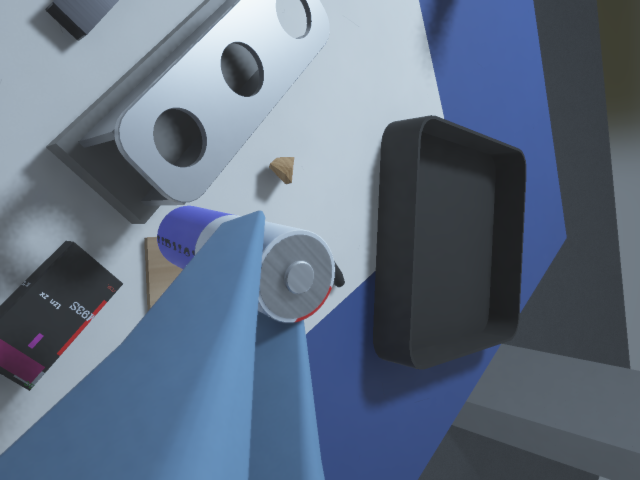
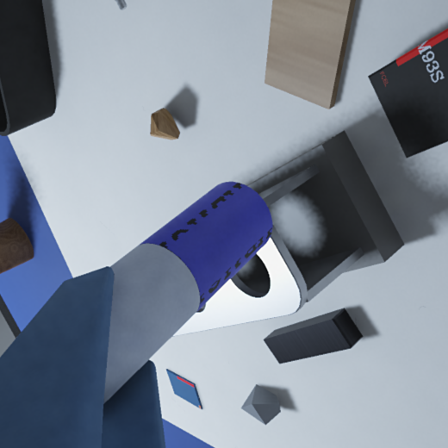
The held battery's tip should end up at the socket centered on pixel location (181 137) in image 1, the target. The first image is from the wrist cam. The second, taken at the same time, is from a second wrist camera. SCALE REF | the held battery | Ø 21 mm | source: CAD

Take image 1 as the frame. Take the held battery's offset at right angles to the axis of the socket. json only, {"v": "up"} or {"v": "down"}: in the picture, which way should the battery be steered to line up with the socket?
{"v": "up"}
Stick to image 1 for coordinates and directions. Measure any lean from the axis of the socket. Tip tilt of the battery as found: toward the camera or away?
As found, the tip is tilted 11° away from the camera.
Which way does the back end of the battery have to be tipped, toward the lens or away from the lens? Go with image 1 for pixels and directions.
Away from the lens
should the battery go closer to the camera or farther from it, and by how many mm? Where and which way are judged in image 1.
farther from the camera, 11 mm
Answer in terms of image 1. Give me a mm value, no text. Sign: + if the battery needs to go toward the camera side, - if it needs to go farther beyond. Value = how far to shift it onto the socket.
-11
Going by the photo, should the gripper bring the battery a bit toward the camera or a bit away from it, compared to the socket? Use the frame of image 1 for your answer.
A bit away from the camera, 11 mm.
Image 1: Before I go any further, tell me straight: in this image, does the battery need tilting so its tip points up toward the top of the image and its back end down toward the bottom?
No
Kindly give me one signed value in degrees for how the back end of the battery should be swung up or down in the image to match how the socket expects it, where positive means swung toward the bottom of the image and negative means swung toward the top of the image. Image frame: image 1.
-4°
